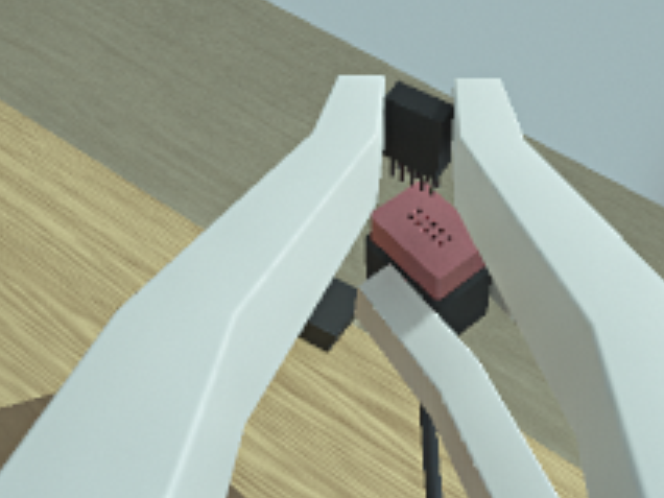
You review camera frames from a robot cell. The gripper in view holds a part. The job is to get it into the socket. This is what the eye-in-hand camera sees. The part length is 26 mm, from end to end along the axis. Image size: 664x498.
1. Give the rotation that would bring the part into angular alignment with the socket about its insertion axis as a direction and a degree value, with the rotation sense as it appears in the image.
clockwise 18 deg
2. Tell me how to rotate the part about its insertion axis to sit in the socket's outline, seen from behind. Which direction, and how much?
Clockwise, 18 degrees
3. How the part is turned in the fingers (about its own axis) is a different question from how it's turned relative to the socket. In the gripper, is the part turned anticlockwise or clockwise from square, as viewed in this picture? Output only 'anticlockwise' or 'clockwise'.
clockwise
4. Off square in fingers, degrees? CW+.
+29°
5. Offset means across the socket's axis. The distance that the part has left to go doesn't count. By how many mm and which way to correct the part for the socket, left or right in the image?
3.7 mm right
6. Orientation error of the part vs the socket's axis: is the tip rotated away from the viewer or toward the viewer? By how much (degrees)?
away, 1 degree
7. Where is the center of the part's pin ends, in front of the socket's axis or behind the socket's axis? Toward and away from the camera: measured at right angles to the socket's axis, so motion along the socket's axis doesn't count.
behind
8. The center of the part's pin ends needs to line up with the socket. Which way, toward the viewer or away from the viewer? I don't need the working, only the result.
toward
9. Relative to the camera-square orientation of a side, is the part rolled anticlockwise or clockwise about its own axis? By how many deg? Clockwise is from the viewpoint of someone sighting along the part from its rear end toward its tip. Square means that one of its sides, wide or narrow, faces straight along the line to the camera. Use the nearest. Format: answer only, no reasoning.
clockwise, 27 degrees
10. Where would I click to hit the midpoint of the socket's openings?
[429, 227]
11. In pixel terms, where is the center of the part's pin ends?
[414, 181]
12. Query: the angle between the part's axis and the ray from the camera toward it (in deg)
39 degrees
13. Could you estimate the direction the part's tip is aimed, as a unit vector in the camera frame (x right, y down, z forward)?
[-0.03, 0.69, 0.72]
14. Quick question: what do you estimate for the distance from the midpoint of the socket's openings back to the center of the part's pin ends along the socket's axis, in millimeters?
11.9 mm
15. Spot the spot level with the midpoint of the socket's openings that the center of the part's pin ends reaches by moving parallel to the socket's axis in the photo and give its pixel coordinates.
[413, 214]
